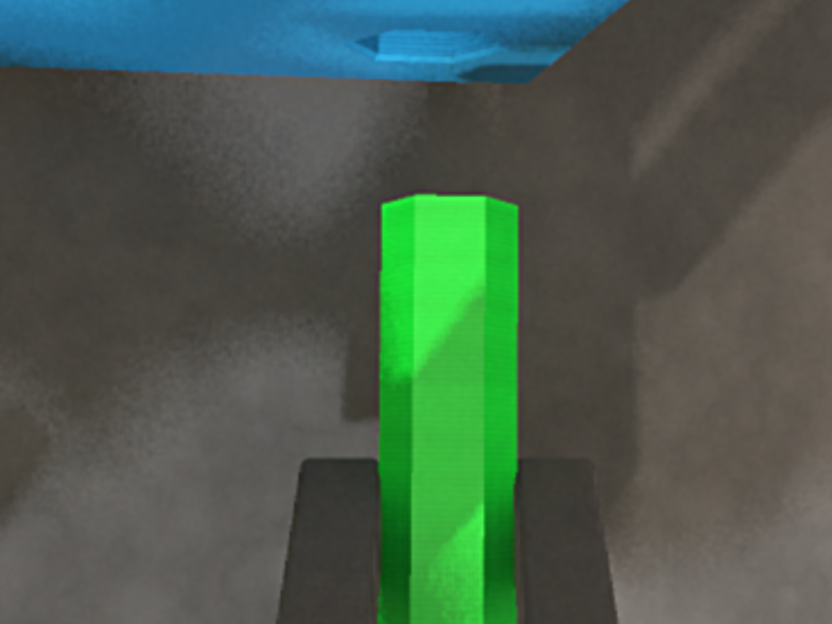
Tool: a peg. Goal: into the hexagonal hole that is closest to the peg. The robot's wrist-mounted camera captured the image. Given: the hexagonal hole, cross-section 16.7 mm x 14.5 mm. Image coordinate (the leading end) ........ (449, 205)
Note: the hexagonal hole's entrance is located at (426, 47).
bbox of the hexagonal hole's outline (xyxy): [352, 31, 499, 61]
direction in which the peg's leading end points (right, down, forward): [0.01, -0.99, 0.14]
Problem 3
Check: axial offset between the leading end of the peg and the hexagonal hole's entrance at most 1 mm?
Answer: no
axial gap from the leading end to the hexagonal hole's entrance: 17.1 mm
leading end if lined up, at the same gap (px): (426, 205)
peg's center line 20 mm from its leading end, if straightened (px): (450, 394)
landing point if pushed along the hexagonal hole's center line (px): (449, 47)
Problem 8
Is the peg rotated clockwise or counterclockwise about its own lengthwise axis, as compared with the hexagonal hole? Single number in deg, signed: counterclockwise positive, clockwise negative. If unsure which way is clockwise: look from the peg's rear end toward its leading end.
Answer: 10
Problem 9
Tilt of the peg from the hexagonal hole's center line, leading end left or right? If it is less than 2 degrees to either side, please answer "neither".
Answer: neither
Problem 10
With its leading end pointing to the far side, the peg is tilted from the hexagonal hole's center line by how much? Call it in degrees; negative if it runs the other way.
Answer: 2
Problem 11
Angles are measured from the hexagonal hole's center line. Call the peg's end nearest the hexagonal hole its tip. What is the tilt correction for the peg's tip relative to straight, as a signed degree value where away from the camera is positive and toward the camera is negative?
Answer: -2°
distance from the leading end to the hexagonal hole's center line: 2.5 mm
